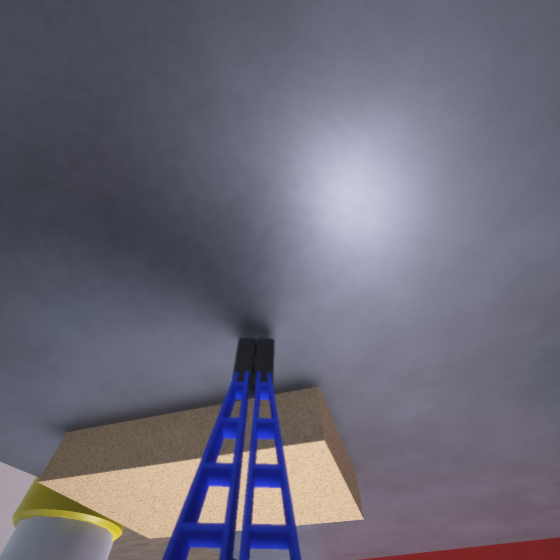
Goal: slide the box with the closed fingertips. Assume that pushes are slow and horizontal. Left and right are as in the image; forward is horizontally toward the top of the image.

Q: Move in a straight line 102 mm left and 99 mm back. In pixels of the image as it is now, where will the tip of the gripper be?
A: [108, 444]

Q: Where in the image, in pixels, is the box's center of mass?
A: [218, 476]

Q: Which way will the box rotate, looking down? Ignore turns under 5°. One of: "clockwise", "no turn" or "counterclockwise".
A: counterclockwise
